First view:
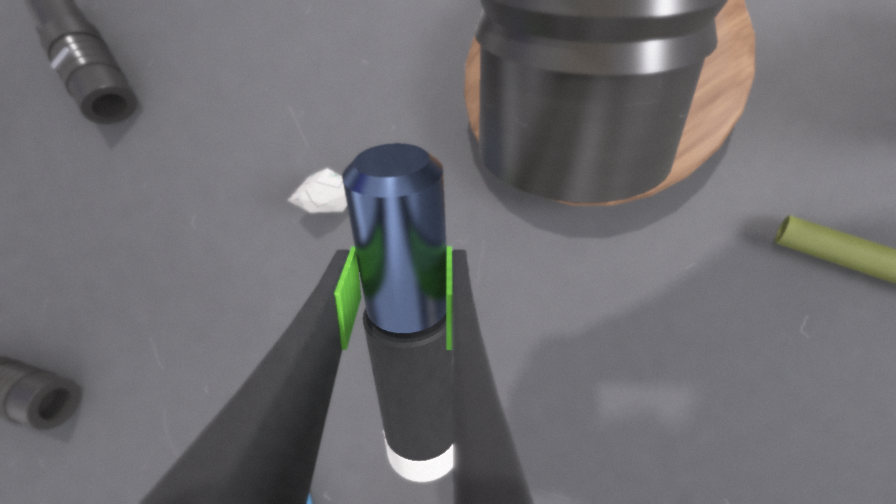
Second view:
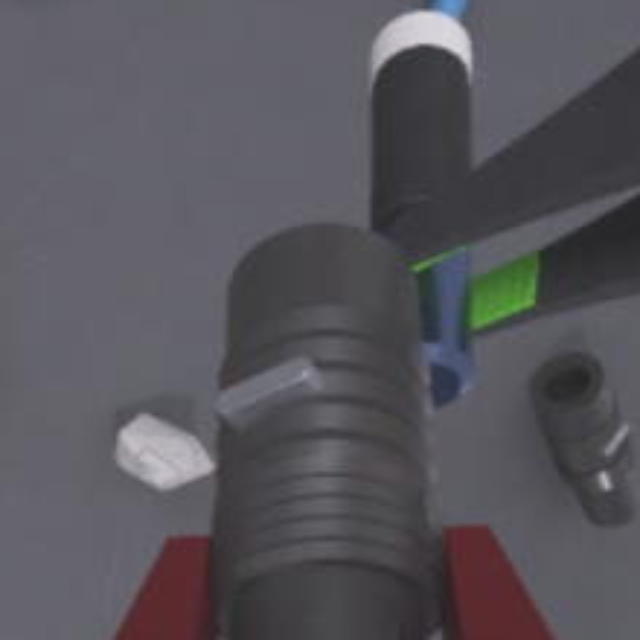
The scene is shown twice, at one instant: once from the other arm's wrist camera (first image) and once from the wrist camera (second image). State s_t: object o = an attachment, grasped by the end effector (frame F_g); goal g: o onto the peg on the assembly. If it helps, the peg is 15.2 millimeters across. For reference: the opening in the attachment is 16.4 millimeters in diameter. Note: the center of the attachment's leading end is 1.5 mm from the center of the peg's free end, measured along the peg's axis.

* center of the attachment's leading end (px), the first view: (572, 150)
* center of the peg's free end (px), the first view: (391, 159)
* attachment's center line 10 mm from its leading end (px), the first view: (583, 80)
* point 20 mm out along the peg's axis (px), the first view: (374, 11)
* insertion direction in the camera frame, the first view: [0.03, 0.80, 0.60]
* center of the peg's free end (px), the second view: (424, 386)
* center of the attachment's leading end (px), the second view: (321, 296)
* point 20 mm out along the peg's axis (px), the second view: (425, 494)
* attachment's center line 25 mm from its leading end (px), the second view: (323, 436)
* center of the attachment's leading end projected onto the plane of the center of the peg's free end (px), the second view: (321, 288)
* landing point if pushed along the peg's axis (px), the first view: (571, 160)

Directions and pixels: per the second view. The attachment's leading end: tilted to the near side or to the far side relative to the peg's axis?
far side

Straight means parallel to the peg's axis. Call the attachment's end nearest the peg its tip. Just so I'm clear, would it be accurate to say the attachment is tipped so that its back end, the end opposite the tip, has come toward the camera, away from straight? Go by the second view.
Yes

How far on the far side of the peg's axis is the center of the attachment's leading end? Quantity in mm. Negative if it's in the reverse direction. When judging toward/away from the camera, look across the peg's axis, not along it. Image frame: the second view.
-21.4

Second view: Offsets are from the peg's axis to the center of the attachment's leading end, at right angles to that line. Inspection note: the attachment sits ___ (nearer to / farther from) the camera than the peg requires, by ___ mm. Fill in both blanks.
Nearer to, 21.4 mm

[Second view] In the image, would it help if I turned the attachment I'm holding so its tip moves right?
Yes
